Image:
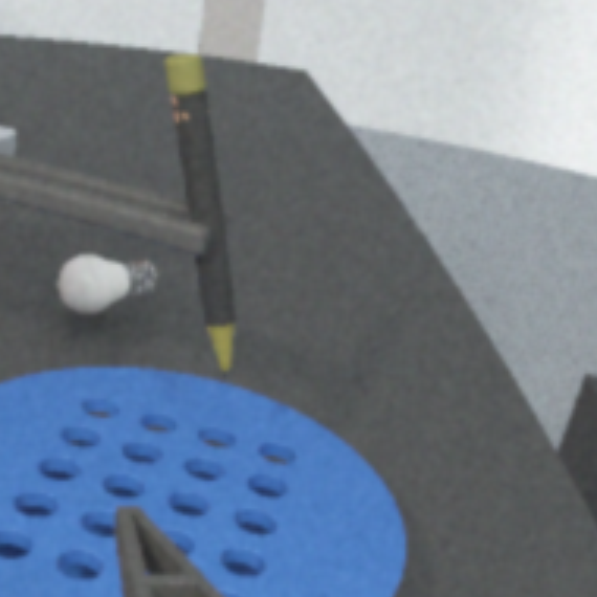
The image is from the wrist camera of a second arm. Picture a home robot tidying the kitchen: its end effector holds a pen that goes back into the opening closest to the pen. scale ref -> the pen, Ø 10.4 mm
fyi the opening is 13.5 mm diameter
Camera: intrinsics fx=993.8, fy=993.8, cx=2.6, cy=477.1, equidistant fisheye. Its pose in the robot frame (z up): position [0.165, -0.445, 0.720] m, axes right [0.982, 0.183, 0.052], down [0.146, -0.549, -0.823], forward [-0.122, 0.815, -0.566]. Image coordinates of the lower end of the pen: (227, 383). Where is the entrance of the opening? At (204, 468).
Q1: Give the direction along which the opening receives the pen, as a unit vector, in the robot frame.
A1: [0.00, 0.00, -1.00]

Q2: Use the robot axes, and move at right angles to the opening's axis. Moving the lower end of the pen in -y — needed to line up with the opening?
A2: Yes

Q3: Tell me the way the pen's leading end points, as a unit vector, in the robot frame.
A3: [0.26, 0.02, -0.97]

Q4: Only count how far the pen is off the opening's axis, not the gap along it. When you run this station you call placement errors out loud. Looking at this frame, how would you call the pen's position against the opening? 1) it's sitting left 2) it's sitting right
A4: 2

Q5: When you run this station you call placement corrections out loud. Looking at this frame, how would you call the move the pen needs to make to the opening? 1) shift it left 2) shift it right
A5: 1

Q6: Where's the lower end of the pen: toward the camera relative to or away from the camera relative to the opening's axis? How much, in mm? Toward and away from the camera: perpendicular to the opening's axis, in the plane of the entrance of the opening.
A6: Away, 5.4 mm

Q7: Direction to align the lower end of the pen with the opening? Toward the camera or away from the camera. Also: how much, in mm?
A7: Toward, 5.4 mm

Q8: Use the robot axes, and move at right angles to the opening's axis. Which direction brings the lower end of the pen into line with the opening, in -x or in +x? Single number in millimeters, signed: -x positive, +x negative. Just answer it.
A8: 2.6

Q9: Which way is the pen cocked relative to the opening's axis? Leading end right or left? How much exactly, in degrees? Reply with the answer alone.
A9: Right, 15°

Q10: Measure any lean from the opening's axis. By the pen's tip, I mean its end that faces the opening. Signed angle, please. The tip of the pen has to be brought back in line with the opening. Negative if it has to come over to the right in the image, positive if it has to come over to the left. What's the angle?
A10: 15°
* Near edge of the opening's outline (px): (202, 479)
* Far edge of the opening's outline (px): (206, 457)
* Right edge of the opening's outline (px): (224, 472)
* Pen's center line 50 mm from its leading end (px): (209, 235)
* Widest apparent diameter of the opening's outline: 41 px
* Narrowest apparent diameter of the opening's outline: 22 px
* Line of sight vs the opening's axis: 58°
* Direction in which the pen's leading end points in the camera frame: [0.21, 0.82, 0.53]
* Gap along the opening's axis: 29.5 mm
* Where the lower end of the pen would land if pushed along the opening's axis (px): (212, 460)
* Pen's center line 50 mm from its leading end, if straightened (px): (253, 235)
